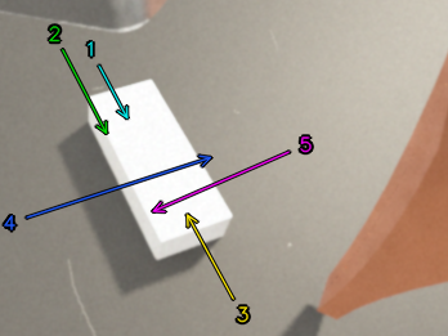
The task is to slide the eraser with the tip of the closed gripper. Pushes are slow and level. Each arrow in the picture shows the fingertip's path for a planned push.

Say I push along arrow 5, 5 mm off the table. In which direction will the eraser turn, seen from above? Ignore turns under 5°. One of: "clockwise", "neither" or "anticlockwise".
clockwise
